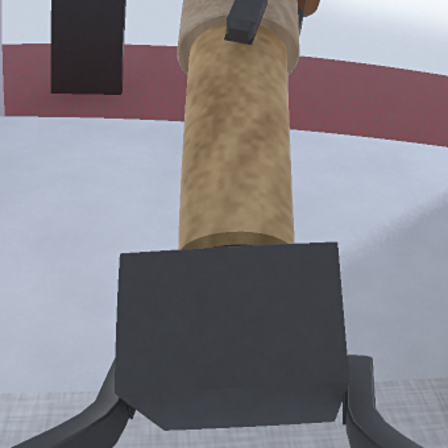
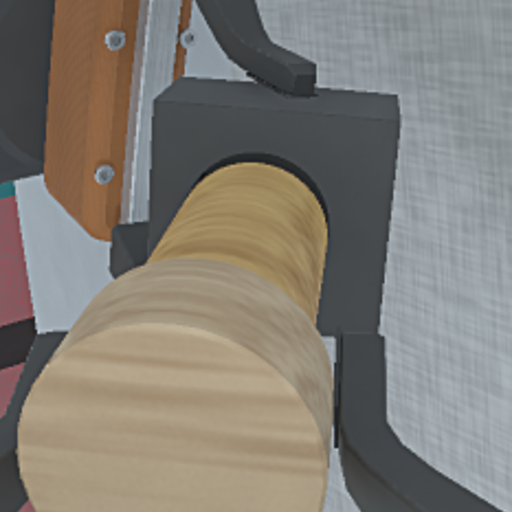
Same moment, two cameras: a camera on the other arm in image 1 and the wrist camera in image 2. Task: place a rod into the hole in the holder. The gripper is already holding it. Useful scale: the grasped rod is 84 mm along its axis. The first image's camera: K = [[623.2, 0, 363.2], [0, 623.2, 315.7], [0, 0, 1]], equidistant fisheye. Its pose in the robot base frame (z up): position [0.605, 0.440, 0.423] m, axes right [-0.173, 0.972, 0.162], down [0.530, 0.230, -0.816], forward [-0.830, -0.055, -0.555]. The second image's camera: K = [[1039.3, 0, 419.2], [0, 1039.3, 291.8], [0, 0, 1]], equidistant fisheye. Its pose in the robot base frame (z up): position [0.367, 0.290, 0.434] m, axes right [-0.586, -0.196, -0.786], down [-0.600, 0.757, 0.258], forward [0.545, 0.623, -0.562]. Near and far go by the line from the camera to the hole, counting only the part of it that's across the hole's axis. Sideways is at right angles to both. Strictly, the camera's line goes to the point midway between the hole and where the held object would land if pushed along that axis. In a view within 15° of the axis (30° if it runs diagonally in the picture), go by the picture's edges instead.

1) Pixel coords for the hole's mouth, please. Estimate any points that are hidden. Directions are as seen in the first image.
(236, 284)

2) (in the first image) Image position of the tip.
(236, 266)

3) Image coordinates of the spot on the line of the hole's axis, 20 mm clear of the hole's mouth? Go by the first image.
(235, 205)

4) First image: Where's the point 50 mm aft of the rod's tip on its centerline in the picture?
(237, 91)

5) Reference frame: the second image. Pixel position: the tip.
(253, 232)

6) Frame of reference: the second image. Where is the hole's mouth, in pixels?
(255, 224)

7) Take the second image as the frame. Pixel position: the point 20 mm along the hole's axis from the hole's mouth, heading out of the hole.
(242, 259)

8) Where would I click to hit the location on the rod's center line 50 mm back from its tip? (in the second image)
(212, 345)

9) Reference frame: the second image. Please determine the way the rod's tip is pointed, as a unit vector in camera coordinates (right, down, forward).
[-0.04, -0.35, 0.93]

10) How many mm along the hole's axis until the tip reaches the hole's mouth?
5 mm

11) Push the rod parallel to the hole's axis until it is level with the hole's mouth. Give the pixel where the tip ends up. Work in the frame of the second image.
(256, 224)

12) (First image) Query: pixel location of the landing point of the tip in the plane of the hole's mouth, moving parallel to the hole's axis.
(237, 285)

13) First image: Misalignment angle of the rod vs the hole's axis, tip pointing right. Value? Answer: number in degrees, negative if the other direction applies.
0

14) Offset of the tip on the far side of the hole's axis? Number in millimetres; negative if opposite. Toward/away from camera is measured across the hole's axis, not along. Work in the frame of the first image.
0
